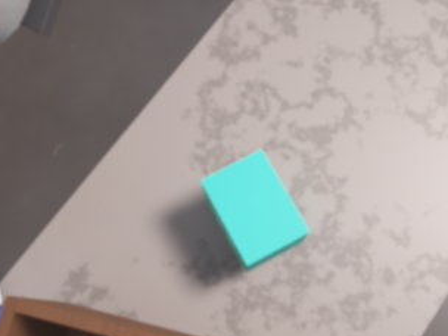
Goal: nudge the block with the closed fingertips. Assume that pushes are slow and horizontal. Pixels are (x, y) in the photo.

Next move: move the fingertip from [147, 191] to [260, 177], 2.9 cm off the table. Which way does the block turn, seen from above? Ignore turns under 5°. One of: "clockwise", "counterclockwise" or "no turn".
clockwise
